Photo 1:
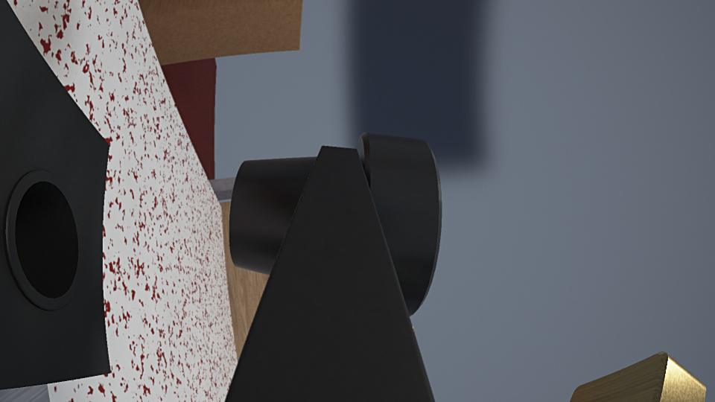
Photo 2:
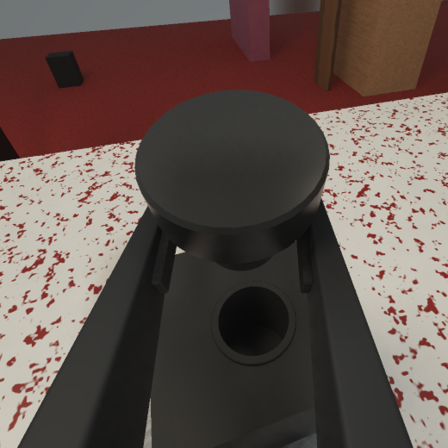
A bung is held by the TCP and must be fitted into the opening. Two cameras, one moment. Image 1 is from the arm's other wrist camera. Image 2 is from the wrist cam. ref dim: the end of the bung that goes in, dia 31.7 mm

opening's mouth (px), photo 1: (50, 239)
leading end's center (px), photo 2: (242, 233)

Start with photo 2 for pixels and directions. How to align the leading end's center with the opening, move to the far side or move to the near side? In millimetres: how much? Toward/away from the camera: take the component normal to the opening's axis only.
0.3 mm to the near side
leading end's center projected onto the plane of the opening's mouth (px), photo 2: (250, 317)
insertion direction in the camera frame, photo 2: [0.03, 0.78, 0.63]
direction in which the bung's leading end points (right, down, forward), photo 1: [-0.99, -0.09, -0.11]

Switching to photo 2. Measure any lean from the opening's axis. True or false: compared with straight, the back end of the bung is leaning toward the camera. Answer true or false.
true
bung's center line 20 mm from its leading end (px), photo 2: (238, 200)
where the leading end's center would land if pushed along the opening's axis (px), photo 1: (48, 236)

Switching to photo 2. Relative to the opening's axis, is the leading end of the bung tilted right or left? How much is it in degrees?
0 deg
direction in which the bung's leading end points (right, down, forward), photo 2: [0.00, 0.61, 0.79]
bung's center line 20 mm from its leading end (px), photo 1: (323, 221)
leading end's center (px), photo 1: (242, 213)
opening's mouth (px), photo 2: (253, 318)
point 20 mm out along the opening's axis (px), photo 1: (107, 233)

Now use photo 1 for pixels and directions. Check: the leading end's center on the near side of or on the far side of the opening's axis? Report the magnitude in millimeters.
1.0 mm to the near side
